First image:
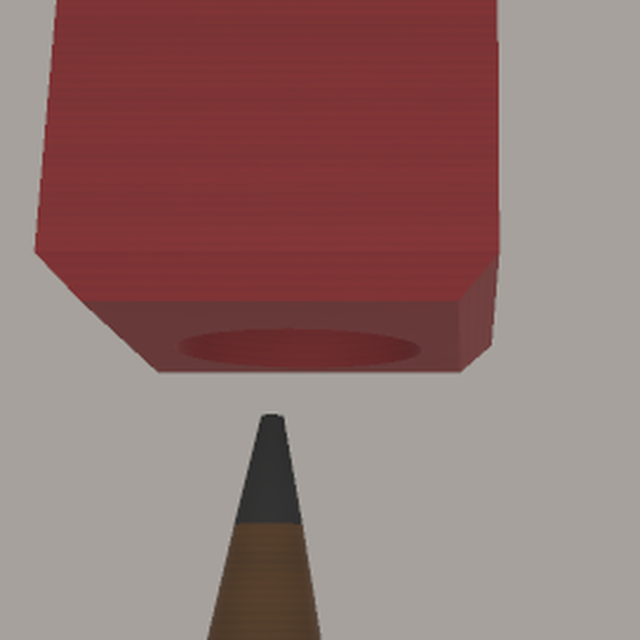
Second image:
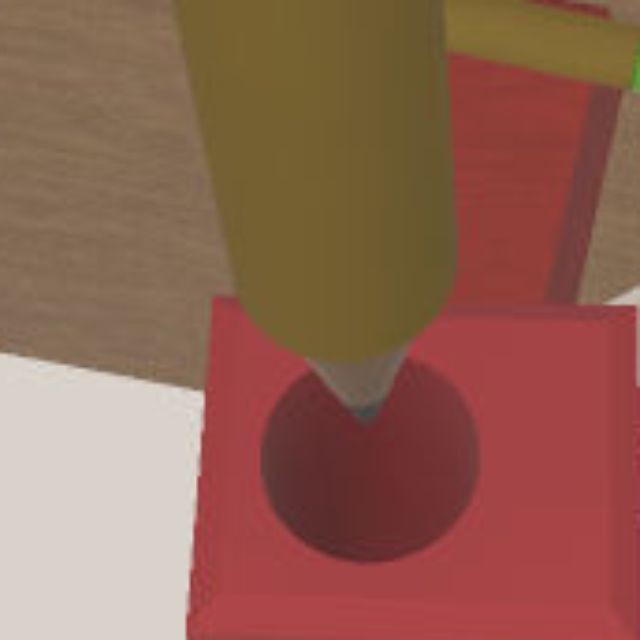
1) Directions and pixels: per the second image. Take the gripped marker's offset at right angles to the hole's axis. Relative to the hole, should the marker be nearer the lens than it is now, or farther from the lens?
Nearer

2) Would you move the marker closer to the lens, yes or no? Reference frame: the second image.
Yes

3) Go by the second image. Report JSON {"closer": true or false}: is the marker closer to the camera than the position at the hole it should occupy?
{"closer": false}
